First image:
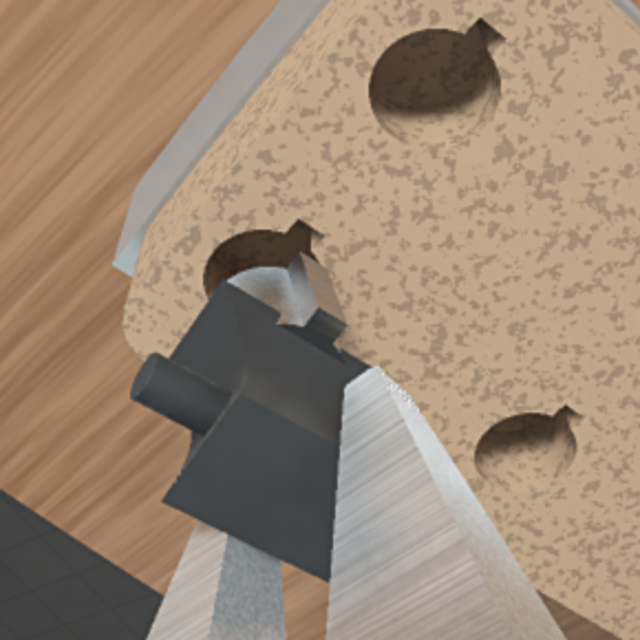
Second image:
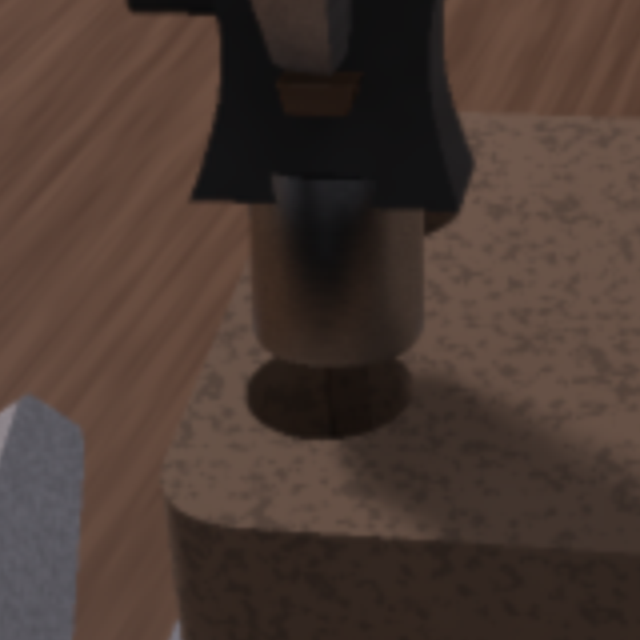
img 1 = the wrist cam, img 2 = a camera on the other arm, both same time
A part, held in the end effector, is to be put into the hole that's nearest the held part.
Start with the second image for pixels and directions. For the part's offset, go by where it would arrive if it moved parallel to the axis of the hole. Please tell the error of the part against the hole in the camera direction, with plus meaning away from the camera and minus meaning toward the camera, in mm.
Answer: -1.3 mm
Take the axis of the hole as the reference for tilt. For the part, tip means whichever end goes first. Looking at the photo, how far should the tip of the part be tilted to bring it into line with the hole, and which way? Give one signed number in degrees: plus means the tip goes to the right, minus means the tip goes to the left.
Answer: 3°
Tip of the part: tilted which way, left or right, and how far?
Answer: 3° to the left
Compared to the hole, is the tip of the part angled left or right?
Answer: Left.
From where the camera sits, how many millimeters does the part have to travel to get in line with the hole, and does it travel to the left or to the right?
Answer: 1.3 mm, to the left
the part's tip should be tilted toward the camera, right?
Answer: no
